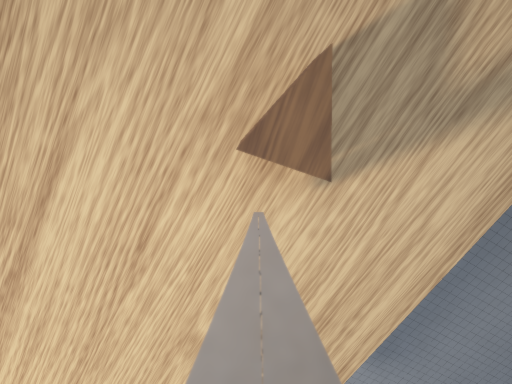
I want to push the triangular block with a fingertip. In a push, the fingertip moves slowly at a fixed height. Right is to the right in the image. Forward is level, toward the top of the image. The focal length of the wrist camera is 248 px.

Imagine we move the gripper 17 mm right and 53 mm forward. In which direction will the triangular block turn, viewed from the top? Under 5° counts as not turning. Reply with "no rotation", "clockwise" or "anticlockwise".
no rotation
